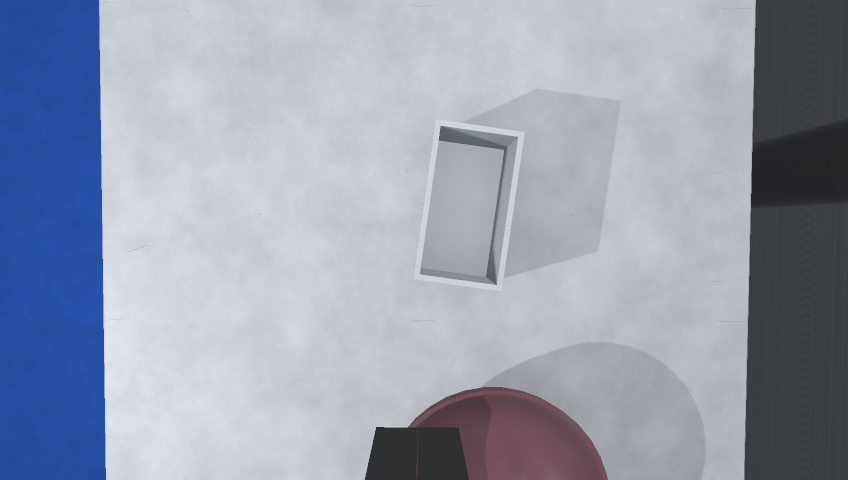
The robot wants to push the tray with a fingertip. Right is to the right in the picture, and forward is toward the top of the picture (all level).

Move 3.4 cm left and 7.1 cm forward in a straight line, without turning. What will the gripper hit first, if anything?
Nothing
